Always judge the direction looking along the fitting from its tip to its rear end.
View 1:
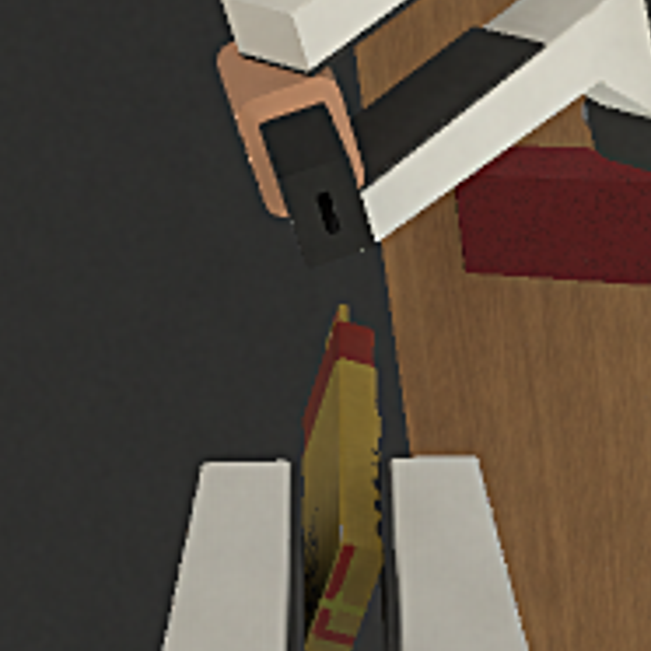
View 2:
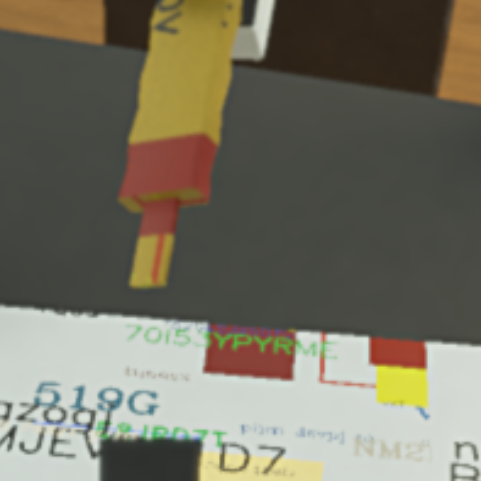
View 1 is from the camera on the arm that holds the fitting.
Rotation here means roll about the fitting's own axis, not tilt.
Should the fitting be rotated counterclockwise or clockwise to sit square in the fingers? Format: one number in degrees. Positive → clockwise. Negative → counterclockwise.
18
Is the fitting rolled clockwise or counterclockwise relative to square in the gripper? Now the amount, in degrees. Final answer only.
18° counterclockwise
